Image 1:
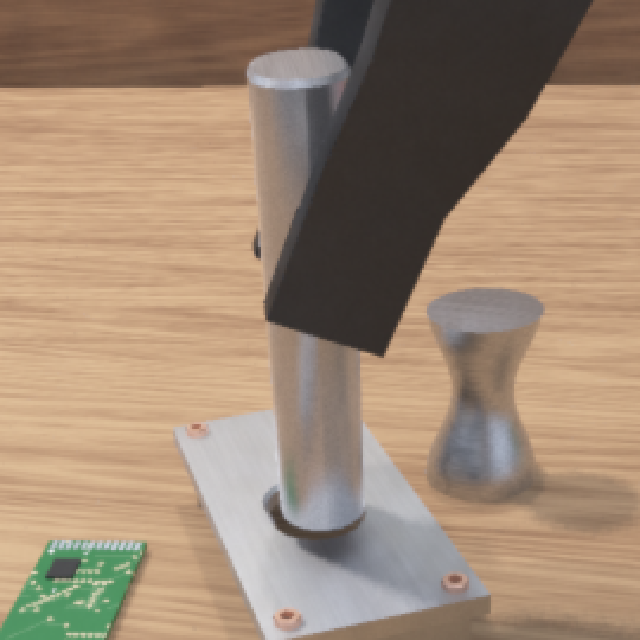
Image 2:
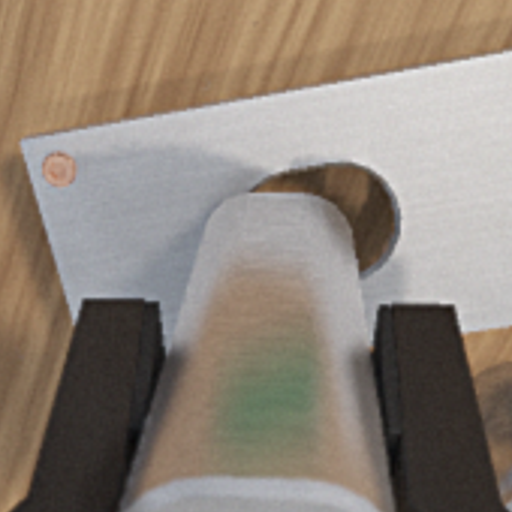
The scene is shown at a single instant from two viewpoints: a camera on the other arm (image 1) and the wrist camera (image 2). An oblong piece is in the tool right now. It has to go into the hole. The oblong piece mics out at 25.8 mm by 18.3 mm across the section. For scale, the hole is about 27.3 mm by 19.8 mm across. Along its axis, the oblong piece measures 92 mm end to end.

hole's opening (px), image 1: (313, 506)
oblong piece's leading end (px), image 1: (321, 503)
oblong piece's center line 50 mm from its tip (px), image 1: (310, 287)
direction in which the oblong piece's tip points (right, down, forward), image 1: [0.06, 0.80, 0.60]
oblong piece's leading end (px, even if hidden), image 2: (277, 244)
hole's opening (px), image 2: (317, 228)
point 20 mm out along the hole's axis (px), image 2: (321, 266)
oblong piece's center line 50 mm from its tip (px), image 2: (269, 369)
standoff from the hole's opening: 4.7 mm
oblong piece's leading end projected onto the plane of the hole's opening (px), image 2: (278, 236)
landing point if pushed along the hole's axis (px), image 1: (322, 521)

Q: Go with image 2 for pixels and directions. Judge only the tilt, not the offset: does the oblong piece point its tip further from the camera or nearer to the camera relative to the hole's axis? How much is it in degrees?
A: 0°

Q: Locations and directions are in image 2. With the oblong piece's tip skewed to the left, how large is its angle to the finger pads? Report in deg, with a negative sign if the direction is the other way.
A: -1

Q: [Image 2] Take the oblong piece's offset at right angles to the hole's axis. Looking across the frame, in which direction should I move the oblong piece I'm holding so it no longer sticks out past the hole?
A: To the right.

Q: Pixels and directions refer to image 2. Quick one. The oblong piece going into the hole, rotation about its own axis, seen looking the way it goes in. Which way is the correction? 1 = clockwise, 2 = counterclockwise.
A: 2
